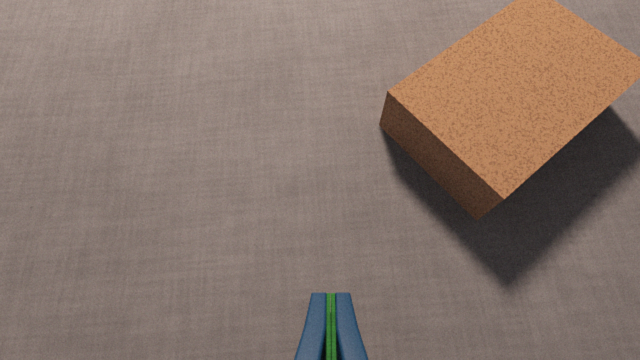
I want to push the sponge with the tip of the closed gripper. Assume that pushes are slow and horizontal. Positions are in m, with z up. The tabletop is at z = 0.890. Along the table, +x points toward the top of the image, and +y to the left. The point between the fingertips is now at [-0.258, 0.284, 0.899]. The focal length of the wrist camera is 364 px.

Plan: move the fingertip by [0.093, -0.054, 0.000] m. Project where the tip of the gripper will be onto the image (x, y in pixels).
[436, 110]

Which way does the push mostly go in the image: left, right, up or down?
up

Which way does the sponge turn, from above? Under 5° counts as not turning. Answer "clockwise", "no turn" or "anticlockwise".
clockwise

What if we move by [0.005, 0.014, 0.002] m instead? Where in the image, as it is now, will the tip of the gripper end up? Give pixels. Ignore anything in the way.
[294, 293]
